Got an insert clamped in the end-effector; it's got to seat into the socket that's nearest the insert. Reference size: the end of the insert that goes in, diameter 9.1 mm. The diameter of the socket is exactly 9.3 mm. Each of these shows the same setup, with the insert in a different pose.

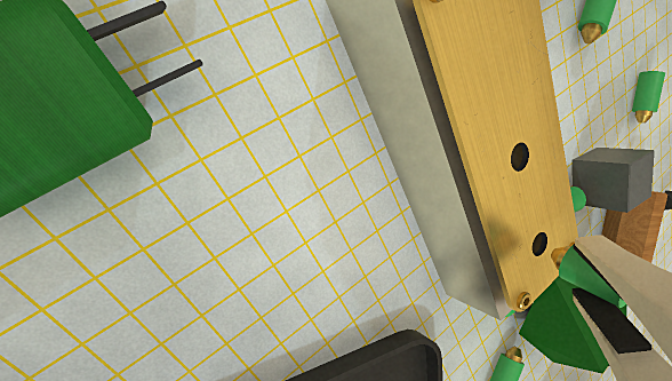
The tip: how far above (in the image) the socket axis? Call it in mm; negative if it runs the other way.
-1.8
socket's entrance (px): x=539, y=244
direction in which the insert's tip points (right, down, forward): [-0.64, -0.40, 0.66]

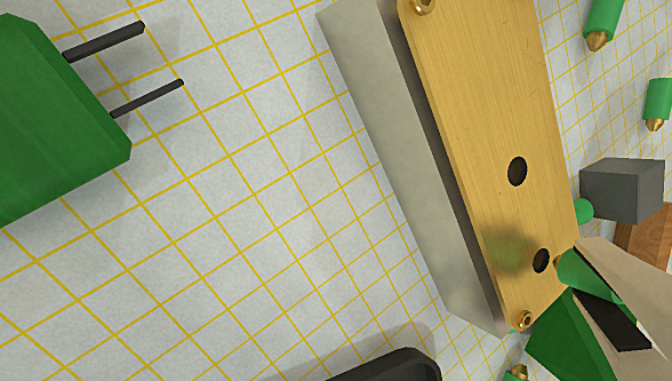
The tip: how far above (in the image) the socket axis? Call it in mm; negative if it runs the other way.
1.3
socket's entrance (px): x=541, y=260
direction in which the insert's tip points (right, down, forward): [-0.46, -0.22, 0.86]
